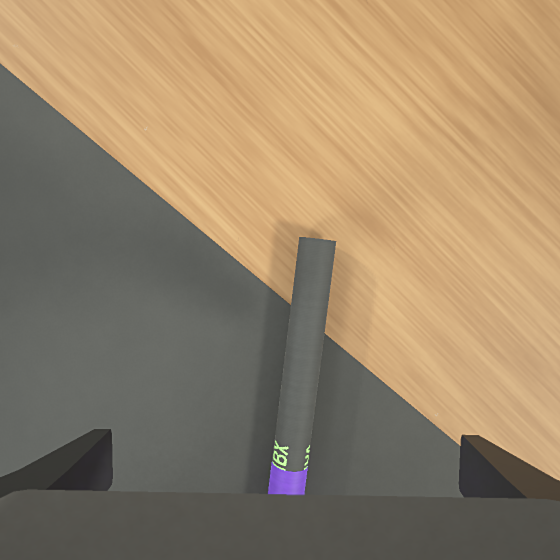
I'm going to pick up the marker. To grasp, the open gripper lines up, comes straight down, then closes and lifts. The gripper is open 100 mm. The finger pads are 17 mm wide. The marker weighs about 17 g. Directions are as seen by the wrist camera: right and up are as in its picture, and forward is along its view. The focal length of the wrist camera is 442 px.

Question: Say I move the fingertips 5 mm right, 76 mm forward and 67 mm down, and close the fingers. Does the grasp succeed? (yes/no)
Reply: yes

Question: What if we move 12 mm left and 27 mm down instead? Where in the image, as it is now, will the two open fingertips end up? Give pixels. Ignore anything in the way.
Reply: [70, 549] and [417, 556]

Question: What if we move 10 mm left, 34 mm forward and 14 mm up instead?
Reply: [119, 381] and [392, 385]

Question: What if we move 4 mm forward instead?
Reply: [117, 450] and [453, 455]

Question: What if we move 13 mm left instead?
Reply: [68, 455] and [415, 461]

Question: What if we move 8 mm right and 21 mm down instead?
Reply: [139, 526] and [487, 533]

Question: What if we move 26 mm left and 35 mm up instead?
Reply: [24, 334] and [370, 339]
